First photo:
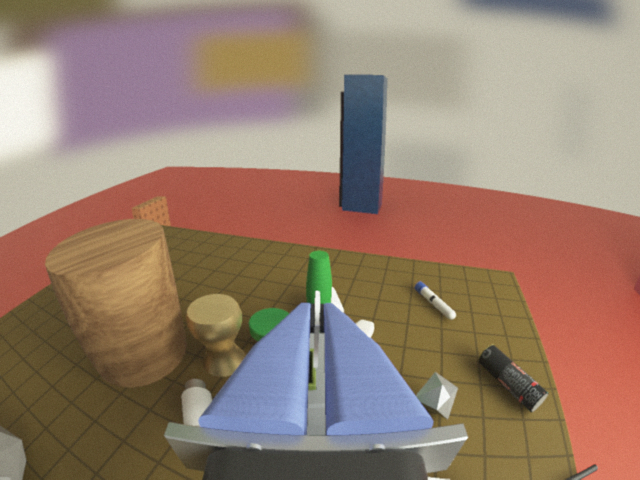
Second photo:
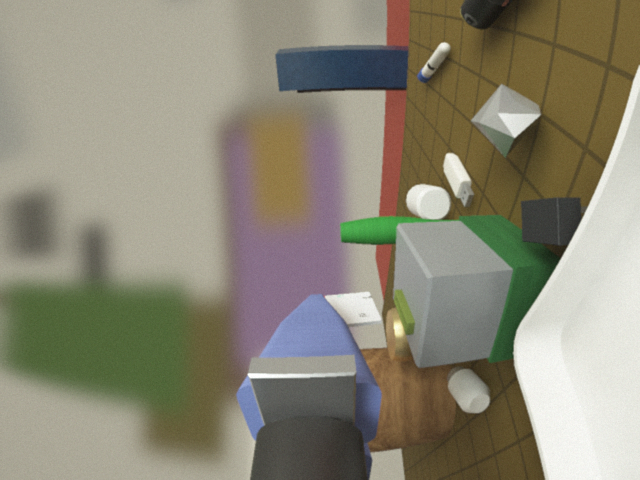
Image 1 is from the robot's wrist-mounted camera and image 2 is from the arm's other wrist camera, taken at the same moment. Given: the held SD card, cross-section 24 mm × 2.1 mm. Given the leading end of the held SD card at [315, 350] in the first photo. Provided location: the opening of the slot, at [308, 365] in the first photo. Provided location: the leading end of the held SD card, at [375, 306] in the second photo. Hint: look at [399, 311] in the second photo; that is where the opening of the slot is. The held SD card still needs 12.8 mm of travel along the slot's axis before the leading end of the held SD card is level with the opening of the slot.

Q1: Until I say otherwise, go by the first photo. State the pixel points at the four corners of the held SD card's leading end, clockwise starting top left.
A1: [314, 333], [317, 333], [317, 367], [313, 367]
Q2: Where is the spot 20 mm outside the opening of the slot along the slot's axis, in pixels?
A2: [307, 340]
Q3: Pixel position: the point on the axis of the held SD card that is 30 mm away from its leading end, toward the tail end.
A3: [317, 310]
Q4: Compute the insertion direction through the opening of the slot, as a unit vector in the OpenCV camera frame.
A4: [0.00, 0.91, 0.41]
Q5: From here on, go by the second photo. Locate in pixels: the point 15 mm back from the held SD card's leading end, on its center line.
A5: [345, 309]
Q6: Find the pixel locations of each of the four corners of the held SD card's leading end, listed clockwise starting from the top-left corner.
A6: [369, 291], [381, 320], [381, 323], [369, 295]
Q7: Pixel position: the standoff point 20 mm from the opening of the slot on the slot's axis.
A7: [360, 314]
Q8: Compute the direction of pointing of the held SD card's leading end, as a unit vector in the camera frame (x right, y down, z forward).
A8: [0.99, -0.07, 0.10]
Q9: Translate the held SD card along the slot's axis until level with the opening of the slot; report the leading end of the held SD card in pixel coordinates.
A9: [400, 304]
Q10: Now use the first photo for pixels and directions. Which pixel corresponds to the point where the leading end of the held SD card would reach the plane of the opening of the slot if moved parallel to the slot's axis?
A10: [315, 366]
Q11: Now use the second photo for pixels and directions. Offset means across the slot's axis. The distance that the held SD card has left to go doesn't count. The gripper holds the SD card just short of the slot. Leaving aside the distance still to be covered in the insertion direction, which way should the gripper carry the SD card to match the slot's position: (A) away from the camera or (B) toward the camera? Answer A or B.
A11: A
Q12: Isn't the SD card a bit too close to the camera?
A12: Yes
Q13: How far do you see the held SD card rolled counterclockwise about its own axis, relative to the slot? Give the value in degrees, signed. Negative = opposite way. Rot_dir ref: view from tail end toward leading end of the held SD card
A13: -2
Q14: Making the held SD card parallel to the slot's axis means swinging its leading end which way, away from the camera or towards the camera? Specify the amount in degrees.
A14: Towards, 6°
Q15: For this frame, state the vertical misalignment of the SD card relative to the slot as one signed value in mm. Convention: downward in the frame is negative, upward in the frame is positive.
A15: +3 mm
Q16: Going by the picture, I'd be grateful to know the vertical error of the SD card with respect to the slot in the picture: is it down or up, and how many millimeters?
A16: Up, 3 mm
